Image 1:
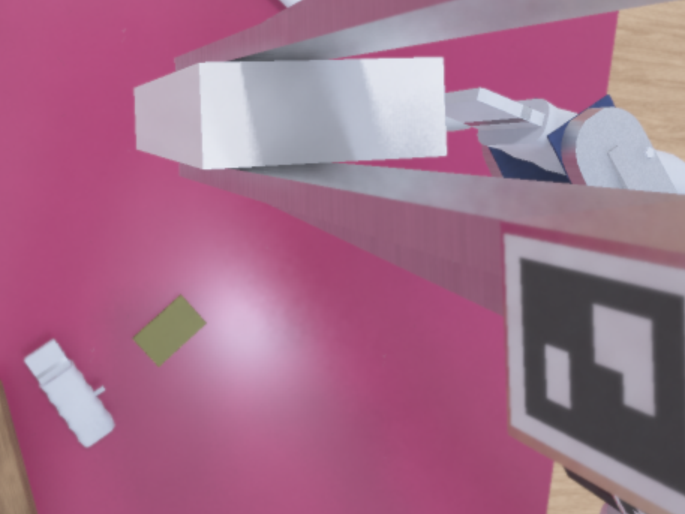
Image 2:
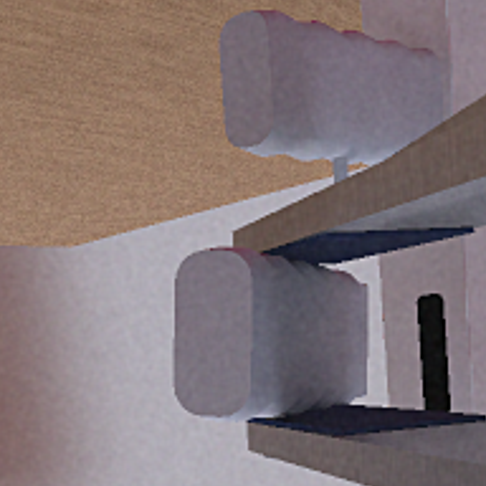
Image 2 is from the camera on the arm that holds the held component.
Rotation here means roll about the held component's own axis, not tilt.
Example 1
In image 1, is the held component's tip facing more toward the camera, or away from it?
toward

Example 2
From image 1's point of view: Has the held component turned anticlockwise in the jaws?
yes

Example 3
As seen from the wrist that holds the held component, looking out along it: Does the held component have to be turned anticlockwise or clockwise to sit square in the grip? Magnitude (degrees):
4° anticlockwise
